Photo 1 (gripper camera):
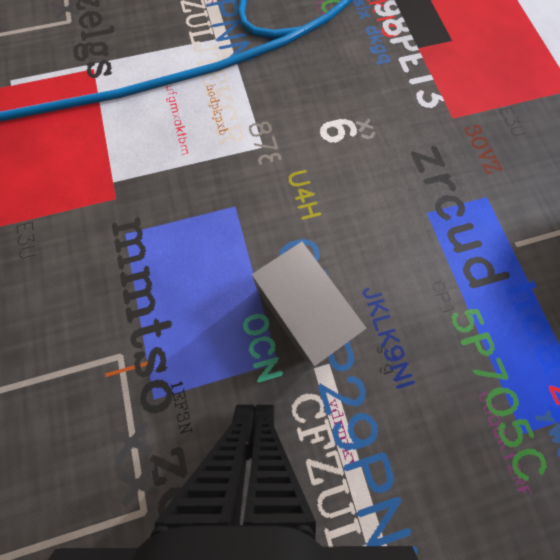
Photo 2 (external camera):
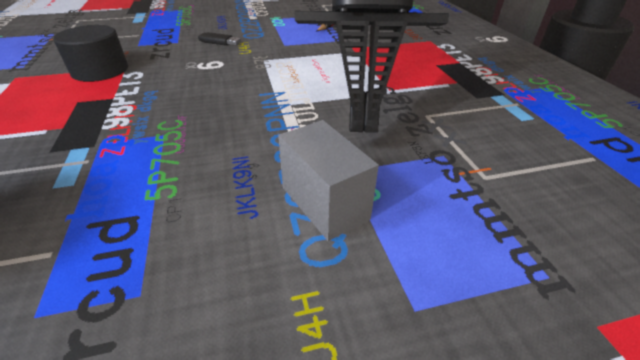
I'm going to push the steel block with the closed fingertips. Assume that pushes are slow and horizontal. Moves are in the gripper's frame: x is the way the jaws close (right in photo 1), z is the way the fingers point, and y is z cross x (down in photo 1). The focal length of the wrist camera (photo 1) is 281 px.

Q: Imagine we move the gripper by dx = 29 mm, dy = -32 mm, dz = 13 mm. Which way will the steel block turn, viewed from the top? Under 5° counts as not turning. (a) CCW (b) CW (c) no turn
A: a

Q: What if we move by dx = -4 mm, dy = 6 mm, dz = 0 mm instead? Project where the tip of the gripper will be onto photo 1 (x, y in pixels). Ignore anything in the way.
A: [247, 422]
